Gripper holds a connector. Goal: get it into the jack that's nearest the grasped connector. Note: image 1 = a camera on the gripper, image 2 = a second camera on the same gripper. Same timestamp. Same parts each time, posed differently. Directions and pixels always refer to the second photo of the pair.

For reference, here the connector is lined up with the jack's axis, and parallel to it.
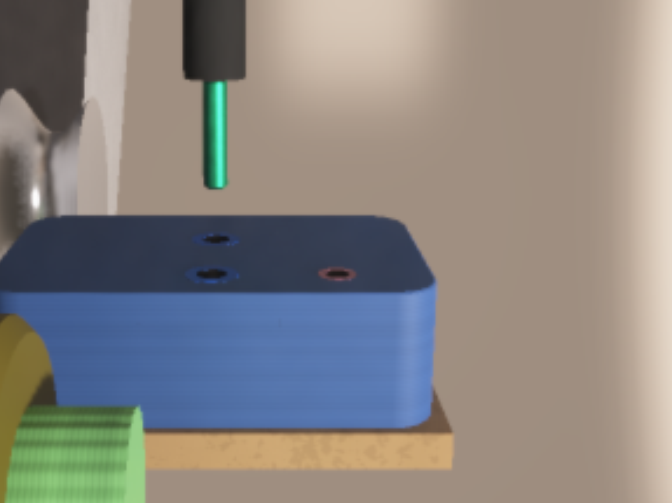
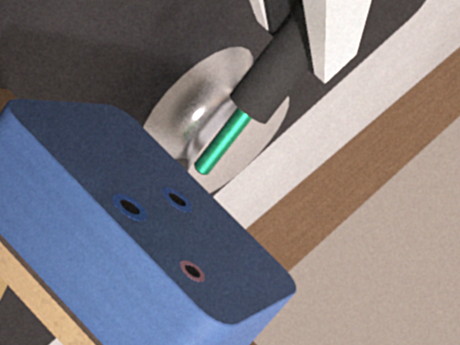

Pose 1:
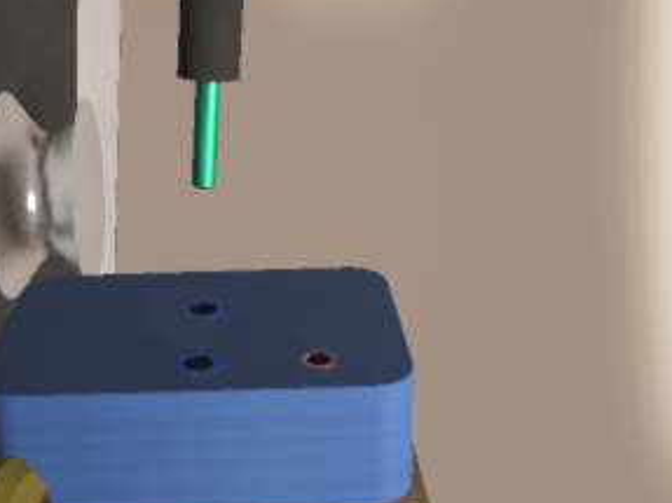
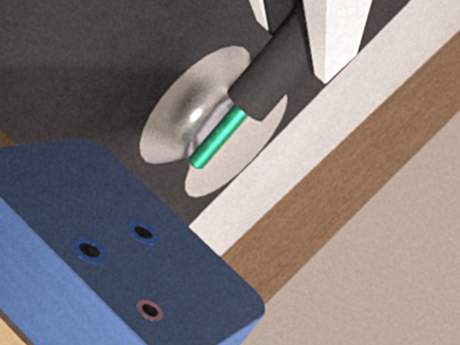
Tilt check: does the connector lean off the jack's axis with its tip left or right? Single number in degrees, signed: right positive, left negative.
-7

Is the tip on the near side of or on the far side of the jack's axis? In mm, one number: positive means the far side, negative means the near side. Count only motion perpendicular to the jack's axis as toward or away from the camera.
0

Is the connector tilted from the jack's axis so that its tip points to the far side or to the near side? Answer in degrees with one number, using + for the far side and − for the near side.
-3
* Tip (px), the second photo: [194, 164]

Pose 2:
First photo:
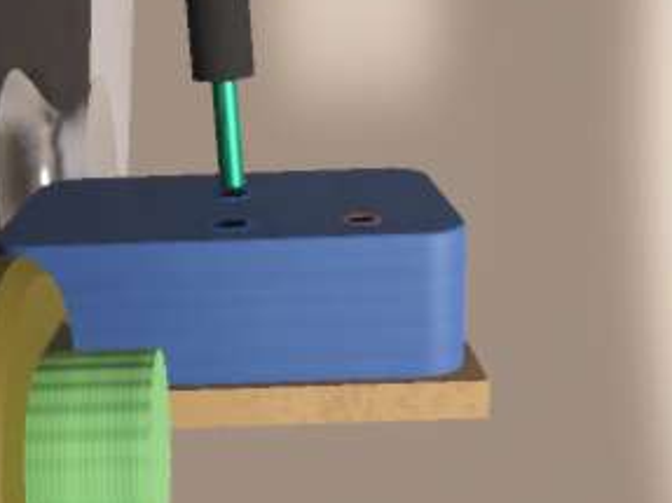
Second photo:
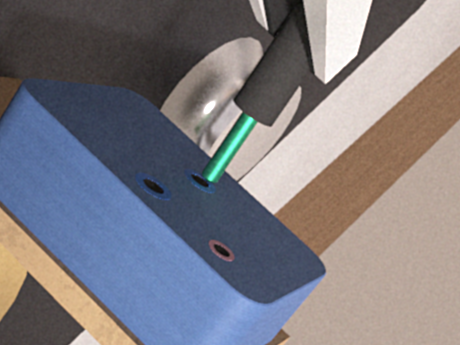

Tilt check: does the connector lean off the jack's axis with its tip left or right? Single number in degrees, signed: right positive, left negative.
+2

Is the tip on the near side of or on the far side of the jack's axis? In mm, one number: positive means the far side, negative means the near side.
+3

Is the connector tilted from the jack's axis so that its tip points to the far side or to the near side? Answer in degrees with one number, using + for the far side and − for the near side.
-1
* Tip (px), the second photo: [208, 178]

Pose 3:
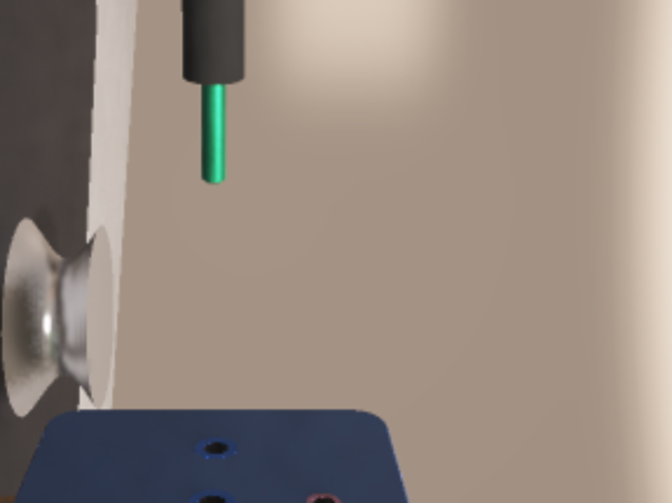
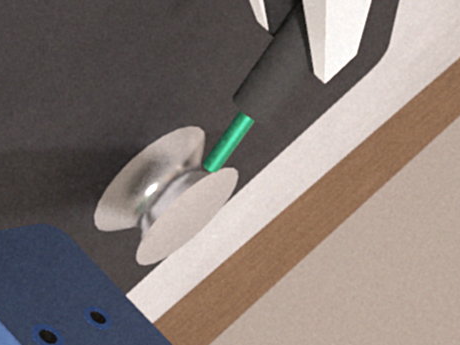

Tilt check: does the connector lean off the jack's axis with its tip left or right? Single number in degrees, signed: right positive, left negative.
+2

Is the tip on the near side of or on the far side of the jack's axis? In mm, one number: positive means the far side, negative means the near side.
-3

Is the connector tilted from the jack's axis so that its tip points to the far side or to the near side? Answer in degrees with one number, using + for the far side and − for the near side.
+7
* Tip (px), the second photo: [209, 168]
